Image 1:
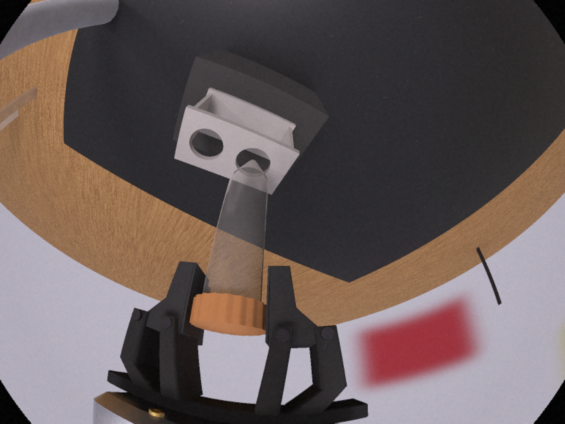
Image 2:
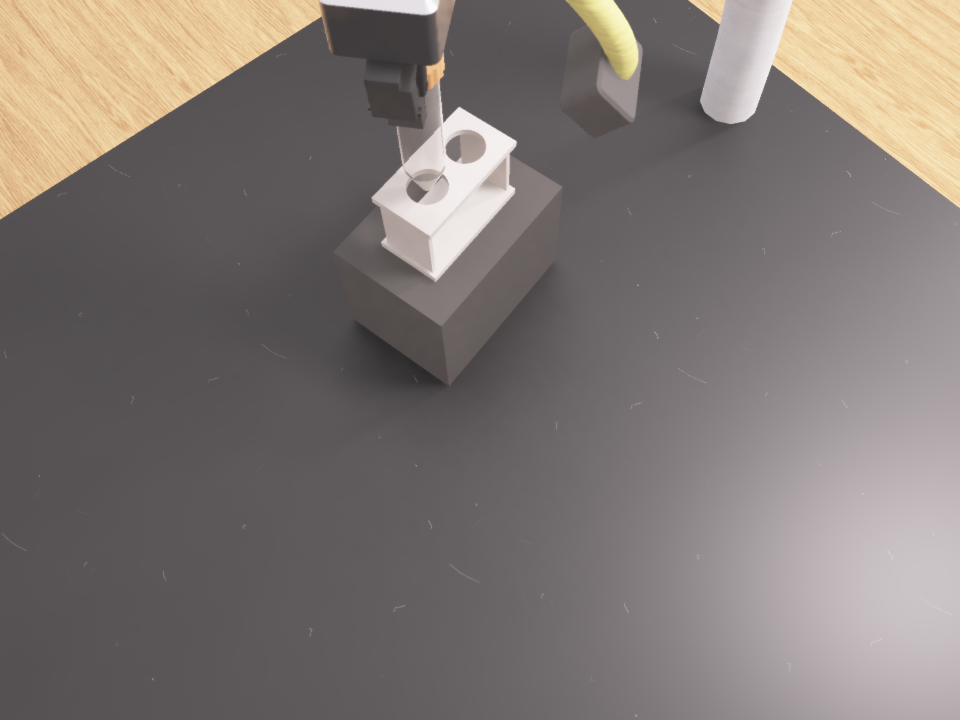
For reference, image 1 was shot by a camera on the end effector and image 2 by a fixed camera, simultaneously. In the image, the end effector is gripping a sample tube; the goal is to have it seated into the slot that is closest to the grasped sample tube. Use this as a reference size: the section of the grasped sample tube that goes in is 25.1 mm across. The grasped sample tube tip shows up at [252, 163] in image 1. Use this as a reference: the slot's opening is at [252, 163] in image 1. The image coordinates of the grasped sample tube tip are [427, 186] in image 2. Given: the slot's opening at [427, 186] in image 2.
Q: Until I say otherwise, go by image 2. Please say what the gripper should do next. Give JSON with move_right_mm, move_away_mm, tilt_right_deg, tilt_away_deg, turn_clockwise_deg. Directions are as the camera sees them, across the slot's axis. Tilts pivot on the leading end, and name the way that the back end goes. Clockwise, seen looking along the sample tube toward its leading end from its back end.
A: {"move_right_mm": 0.1, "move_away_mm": -0.1, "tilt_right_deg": 0, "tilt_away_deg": 0, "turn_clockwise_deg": 0}
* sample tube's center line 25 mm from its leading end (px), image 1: [248, 185]
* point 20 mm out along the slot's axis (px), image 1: [249, 180]
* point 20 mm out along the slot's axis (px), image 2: [424, 166]
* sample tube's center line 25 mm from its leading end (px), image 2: [424, 160]
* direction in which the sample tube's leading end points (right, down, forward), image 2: [0.02, 0.42, 0.91]
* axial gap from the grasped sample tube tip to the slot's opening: 0 mm
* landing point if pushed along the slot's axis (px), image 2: [427, 186]
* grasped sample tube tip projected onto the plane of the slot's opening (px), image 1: [252, 163]
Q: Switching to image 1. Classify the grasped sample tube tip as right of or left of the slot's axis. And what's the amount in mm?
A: 0 mm
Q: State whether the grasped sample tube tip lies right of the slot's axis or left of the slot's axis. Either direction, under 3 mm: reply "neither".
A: neither
